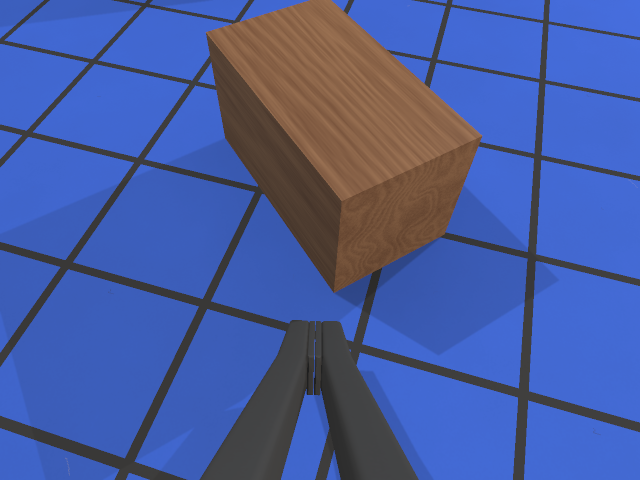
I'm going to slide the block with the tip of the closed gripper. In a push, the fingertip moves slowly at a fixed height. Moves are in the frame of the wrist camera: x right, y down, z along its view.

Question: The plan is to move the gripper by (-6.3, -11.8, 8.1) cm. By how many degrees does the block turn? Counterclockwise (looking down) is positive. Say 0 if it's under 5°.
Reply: 0
